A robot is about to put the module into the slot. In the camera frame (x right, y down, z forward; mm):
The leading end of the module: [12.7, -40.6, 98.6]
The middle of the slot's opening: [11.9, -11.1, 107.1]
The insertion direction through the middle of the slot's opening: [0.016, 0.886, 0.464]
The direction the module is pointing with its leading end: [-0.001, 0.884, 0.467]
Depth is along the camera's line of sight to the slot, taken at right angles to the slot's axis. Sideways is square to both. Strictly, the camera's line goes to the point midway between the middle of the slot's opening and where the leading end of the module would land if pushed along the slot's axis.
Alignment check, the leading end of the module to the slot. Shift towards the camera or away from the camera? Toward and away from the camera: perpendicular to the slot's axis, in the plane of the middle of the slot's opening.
towards
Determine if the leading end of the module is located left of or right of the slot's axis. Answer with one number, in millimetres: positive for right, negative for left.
0.6
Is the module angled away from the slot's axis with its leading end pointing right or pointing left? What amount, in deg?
left, 1°
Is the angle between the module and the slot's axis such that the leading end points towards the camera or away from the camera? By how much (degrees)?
0°
